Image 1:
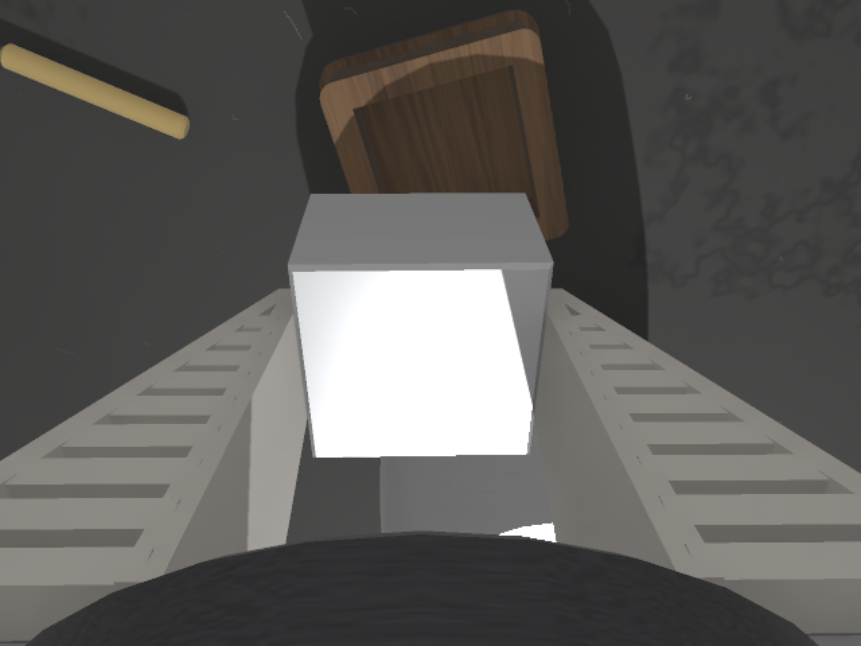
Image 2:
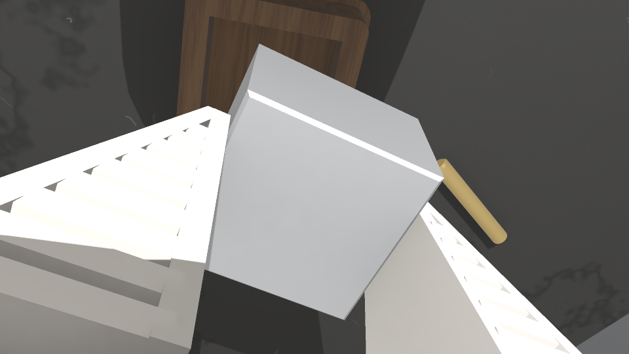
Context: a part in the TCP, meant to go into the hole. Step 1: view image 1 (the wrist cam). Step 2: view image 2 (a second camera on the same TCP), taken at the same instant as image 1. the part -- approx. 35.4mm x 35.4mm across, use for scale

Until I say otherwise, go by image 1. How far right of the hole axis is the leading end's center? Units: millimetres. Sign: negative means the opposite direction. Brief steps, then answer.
Leading end at [418, 284], hole at [451, 165]
Gap along the axis ≈ 43.4 mm
Pushed straight in, it lands at [419, 198]
Its miss has a component of 33.7 px left
Scale that way ≈ 4.24 px/mm
Offset = 33.7 / 4.24 = 7.9 mm
=> -7.9
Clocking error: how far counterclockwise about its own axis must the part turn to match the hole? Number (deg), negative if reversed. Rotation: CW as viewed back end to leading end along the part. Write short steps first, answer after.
Across its leading end, its midline runs from [324, 285] to [512, 283]
Matched to the hole, that would run from [329, 306] to [510, 262]
So it's rolled about 15° clockwise
=> +15
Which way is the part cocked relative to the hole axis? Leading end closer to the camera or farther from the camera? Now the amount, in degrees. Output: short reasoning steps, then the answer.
If it were straight, the part would be seen about 28° from end-on
It's seen about 30° from end-on
Its back end leans 30 - 28 = 2° farther from the camera, so its leading end points closer to the camera
=> closer, 2 deg
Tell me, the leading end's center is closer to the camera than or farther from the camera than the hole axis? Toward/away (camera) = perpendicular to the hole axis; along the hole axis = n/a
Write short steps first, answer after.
Image 1: leading end at [418, 284], hole at [451, 165]
Image 2: leading end at [302, 152], hole at [266, 91]
Let g be the gap along the axis, d the offset away from image 1's camera, and s the offset to the right in image 1
s ≈ -8.0 mm
In image 1 it looks 19.9 mm out along the axis: 0.31 g + 0.95 d + 0.08 s = 19.9
In image 2 it looks 11.7 mm out along the axis: 0.39 g - 0.9 d - 0.2 s = 11.7
Solving: g = 43.2 mm, d = 7.5 mm
=> farther
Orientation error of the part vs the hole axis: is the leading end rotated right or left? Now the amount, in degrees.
left, 1 deg
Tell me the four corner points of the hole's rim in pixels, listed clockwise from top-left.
[352, 108], [512, 64], [540, 217], [398, 252]
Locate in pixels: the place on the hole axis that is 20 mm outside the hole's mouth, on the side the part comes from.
[455, 196]
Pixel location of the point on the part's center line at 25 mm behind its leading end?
[421, 368]
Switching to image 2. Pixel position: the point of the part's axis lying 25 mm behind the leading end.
[302, 218]
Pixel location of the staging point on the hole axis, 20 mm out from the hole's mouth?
[262, 121]
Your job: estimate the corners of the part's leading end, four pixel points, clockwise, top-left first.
[261, 47], [412, 118], [336, 239], [199, 184]
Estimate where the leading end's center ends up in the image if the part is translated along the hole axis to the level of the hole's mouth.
[302, 78]
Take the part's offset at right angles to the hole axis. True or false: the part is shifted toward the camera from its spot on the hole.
True
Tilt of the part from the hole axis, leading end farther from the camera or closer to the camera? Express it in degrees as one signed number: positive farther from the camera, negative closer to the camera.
+2
